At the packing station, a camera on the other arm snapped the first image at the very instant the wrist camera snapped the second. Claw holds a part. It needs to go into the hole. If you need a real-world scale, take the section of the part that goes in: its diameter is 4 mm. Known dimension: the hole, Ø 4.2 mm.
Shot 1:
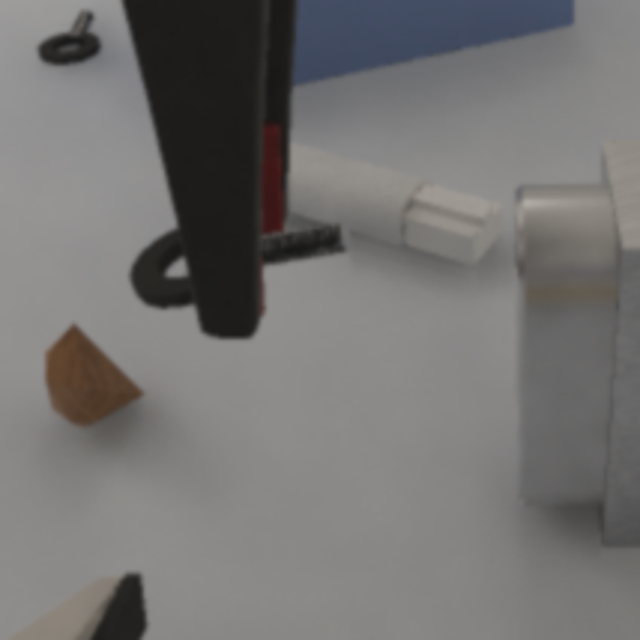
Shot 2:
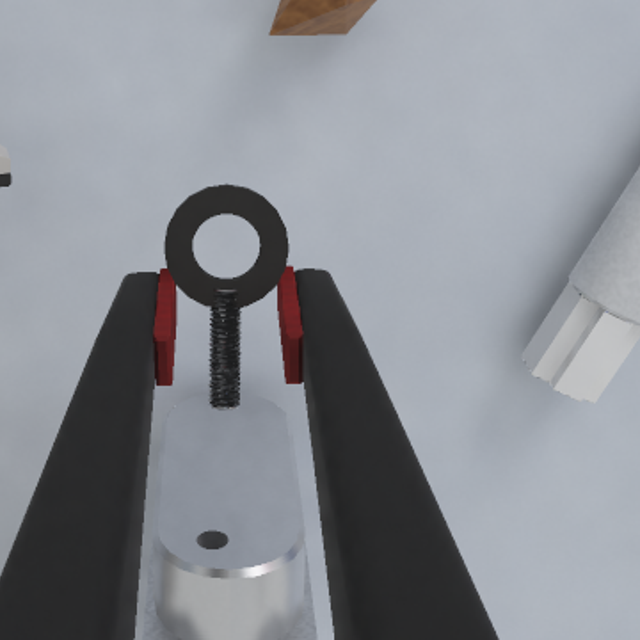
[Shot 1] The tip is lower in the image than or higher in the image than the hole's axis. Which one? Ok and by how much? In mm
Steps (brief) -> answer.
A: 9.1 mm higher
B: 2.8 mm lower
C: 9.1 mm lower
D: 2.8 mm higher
Tip at [347, 237], hole at [516, 257]
Gap along the axis ≈ 20.9 mm
Pushed straight in, it lands at [516, 234]
Its miss has a component of 22.9 px toward the top of the picture
Scale that way ≈ 8.09 px/mm
Offset = 22.9 / 8.09 = 2.8 mm
Final answer: D

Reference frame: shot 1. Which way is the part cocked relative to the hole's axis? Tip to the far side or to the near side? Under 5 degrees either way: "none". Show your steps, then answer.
If it were straight, the part would be seen about 98° from end-on
It's seen about 106° from end-on
Its rear end leans 106 - 98 = 8° to the far side, so its tip points to the near side
Final answer: Near side

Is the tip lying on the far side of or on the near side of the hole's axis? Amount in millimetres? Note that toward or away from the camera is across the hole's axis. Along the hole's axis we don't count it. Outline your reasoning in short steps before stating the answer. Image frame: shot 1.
Shot 1: tip at [347, 237], hole at [516, 257]
Shot 2: tip at [224, 405], hole at [212, 540]
Let g be the gap along the axis, d the offset away from shot 1's camera, and s the offset downward in shot 1
s ≈ -2.8 mm
In shot 1 it looks 20.9 mm out along the axis: 1.0 g + 0.02 d = 20.9
In shot 2 it looks 1.7 mm across the axis (right is positive): 0.8 d - 0.6 s = 1.7
Solving: g = 20.9 mm, d = 0.0 mm
Final answer: 0.0 mm
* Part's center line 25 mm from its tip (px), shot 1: [154, 268]
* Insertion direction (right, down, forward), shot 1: [1.00, -0.01, 0.03]
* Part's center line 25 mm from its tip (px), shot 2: [226, 205]
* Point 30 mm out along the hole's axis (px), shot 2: [209, 330]
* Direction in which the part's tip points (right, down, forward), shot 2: [-0.01, 0.99, 0.12]
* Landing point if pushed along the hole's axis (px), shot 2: [226, 549]
